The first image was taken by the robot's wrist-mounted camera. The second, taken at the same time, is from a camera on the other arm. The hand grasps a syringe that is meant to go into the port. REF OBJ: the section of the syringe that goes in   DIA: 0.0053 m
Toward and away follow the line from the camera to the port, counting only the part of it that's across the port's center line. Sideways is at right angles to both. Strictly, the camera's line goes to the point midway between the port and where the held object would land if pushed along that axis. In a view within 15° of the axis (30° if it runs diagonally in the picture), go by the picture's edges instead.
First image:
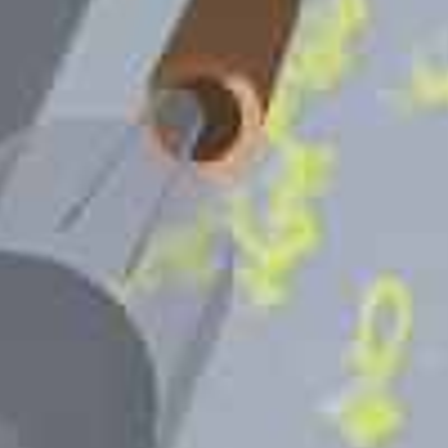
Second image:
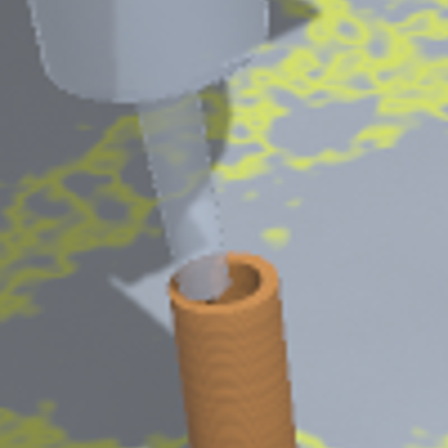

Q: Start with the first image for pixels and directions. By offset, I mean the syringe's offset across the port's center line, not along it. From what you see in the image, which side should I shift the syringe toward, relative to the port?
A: The right

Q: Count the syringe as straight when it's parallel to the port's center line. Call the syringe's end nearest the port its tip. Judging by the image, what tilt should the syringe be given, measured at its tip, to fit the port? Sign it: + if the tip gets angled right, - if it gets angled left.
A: -3°

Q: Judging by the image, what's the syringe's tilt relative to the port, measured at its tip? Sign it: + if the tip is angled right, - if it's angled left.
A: 3°

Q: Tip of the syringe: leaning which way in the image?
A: Right

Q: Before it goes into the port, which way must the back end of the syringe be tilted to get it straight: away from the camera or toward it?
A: The back end must be tilted 2° away from the camera.

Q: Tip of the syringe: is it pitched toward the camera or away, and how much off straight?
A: Away, 2°
